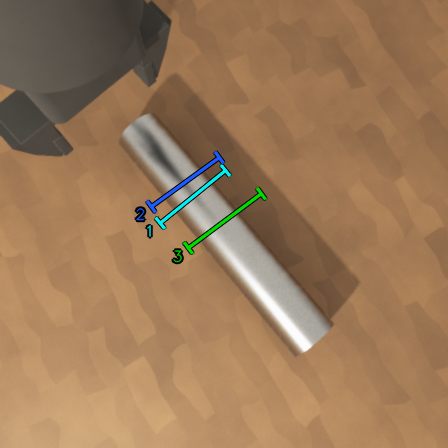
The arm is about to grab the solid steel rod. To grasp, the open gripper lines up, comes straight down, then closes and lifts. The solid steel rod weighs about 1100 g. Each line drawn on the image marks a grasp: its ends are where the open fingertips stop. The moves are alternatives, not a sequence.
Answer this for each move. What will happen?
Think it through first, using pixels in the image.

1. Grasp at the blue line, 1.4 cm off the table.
Open fingertips: [151, 206] and [219, 157]
Way in: clear.
The fingers overlap it by 1.8 cm from their tips.
Width at the pads: 3.1 cm
Once gripped, the pads press on it head-on.
Weight: about 1100 g
Center of mass: [222, 230], 4.1 cm horizontally from the middle of where it's gripped
That's more twist than the pads can resist.
Answer: It swings in the fingers, since they grip too far from its center of mass.

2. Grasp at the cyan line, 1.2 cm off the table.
Open fingertips: [160, 223] and [225, 170]
Way in: clear.
The fingers overlap it by 1.9 cm from their tips.
Width at the pads: 3.1 cm
Once gripped, the pads press on it head-on.
Weight: about 1100 g
Center of mass: [222, 230], 3.1 cm horizontally from the middle of where it's gripped
That's more twist than the pads can resist.
Answer: It swings in the fingers, since they grip too far from its center of mass.
